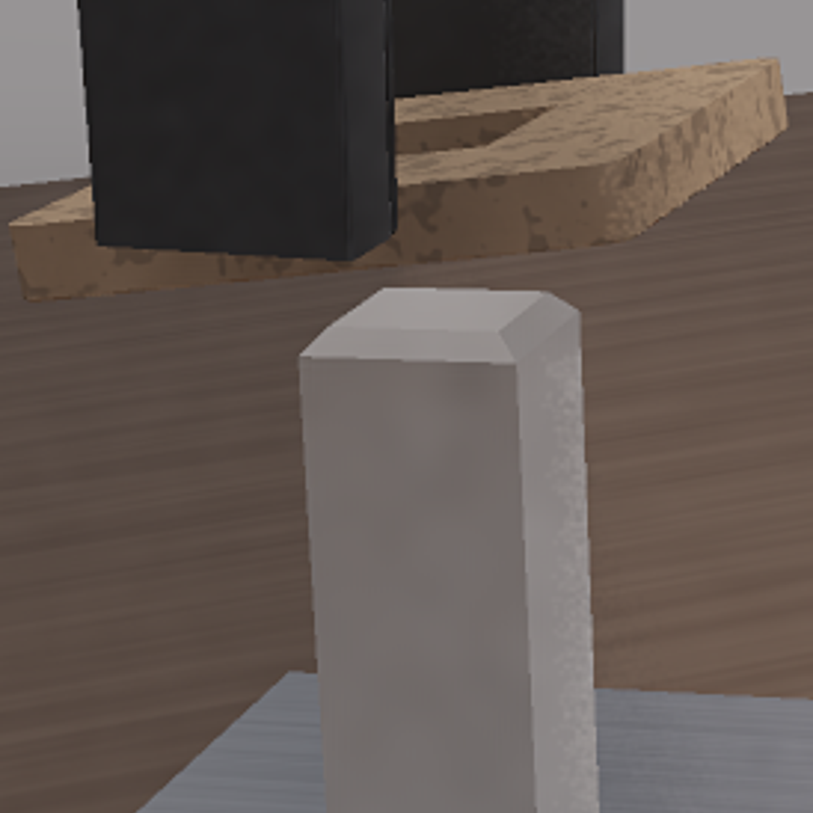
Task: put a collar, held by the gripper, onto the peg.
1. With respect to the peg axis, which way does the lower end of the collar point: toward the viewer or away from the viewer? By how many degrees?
3.1 degrees toward
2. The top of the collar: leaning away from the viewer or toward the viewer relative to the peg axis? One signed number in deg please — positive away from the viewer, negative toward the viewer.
+3.1
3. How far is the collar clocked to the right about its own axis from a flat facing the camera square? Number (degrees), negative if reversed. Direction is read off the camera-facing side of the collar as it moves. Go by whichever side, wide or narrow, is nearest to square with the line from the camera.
-20.9
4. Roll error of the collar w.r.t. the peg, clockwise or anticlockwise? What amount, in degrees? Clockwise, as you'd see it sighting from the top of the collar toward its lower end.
1.2 degrees clockwise
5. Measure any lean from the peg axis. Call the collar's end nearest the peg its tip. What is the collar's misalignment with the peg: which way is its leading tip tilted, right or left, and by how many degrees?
Right, 6.6 degrees
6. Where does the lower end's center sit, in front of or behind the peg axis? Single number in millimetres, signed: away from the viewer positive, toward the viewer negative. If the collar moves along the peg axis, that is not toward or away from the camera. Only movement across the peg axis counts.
-1.5
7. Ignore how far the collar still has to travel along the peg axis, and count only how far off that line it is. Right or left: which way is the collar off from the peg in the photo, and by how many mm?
Left, 0.9 mm
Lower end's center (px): (423, 211)
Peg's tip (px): (440, 308)
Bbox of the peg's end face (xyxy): [329, 287, 548, 331]
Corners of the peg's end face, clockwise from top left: (329, 326), (385, 287), (548, 291), (498, 331)
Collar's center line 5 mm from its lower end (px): (412, 148)
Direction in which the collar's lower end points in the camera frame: [0.15, 0.96, 0.26]
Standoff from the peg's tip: 8.3 mm
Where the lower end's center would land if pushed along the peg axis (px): (428, 313)
